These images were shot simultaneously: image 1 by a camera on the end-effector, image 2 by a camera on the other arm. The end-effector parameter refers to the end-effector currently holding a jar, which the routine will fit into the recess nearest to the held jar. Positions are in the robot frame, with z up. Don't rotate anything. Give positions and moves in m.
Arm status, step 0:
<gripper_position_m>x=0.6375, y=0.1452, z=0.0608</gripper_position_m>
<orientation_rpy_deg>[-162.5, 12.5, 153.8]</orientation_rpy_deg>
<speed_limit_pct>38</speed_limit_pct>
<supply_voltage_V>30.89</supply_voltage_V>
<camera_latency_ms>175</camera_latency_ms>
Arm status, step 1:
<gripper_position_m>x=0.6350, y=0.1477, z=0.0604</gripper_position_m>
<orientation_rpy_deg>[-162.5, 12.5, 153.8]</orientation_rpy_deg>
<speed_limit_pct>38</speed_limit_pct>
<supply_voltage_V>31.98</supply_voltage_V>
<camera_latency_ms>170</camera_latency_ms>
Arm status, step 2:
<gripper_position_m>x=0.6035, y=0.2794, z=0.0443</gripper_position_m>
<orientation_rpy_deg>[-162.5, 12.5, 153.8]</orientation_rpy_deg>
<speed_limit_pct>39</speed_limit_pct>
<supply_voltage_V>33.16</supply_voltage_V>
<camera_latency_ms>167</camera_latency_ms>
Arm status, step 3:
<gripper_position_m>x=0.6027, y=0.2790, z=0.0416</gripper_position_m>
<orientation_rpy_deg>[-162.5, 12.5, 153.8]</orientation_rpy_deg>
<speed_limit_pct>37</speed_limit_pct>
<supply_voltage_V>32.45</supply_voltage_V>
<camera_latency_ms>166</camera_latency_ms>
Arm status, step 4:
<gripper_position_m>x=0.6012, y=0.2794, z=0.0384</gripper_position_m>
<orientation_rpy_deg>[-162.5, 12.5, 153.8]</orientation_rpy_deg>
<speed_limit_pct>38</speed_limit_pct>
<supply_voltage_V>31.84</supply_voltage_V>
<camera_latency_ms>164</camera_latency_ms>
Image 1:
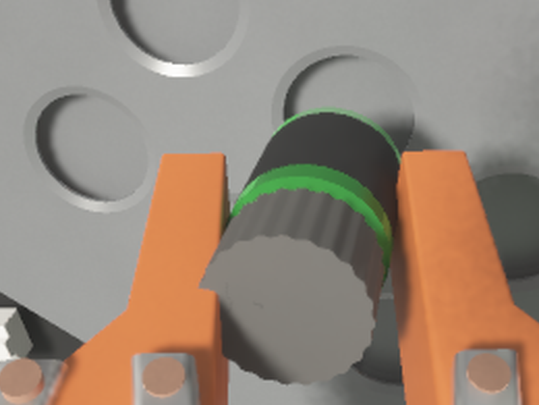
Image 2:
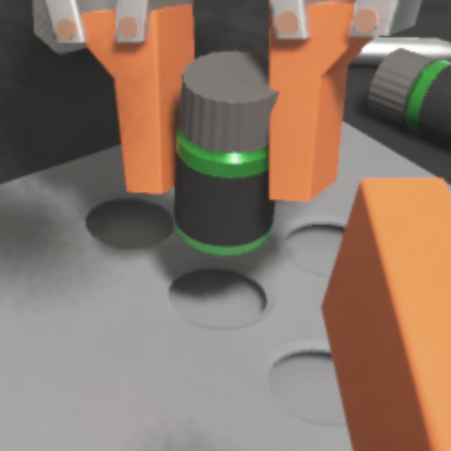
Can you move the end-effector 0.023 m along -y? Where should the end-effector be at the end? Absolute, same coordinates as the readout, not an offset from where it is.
x=0.6012, y=0.2564, z=0.0384

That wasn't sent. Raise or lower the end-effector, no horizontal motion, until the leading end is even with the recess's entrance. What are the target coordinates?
x=0.6012, y=0.2794, z=0.0202
